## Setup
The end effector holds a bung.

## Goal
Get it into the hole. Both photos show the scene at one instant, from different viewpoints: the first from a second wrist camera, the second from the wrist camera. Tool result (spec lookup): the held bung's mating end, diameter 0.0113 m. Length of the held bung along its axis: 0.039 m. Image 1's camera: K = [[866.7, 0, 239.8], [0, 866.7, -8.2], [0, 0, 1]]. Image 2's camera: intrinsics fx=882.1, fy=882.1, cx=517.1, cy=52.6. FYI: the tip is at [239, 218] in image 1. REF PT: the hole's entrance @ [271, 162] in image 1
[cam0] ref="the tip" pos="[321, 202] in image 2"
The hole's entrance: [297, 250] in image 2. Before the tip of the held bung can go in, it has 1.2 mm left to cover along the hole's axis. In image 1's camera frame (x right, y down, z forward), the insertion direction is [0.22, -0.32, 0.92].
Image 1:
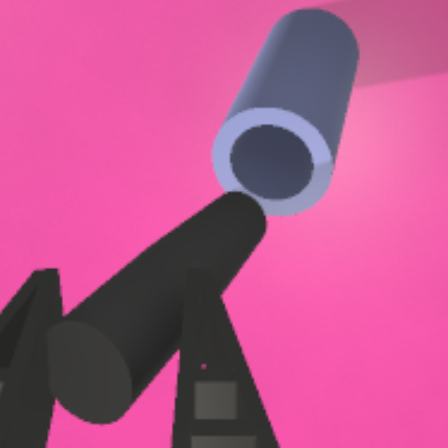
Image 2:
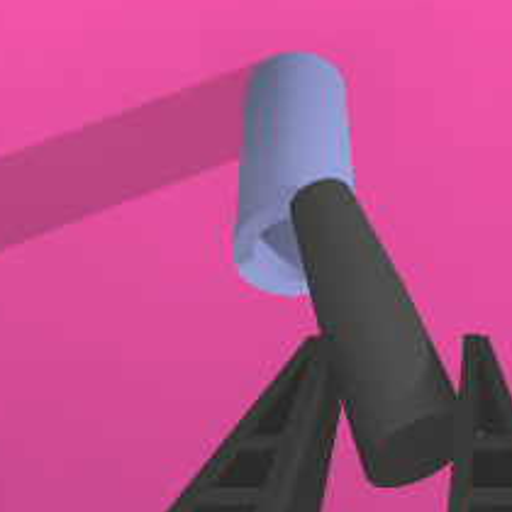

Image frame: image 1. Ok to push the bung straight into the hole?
No. Tilt the bung's tail end 14.1 degrees right and 2.1 degrees away from the camera, pivoting on its tip. Shift the bung 1.4 mm right and 10.0 mm toward the camera. Then guide it straight in.
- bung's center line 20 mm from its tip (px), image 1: [171, 286]
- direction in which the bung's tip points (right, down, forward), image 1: [0.43, -0.19, 0.88]
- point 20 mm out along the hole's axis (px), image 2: [298, 363]
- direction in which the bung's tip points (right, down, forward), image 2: [-0.43, -0.56, 0.71]
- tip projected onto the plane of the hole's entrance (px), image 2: [321, 196]
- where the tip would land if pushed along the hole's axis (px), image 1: [241, 214]
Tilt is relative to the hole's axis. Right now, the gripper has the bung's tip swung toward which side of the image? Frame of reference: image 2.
Left
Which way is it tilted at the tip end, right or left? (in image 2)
left
